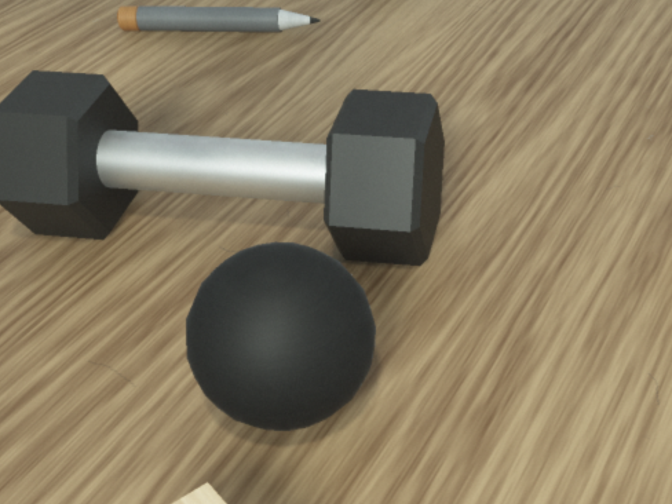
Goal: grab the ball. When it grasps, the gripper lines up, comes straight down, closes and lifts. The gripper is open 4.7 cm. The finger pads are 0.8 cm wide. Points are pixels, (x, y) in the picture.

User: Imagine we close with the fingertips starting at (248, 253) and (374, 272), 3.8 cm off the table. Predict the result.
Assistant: A finger catches its edge, and pushes it aside.
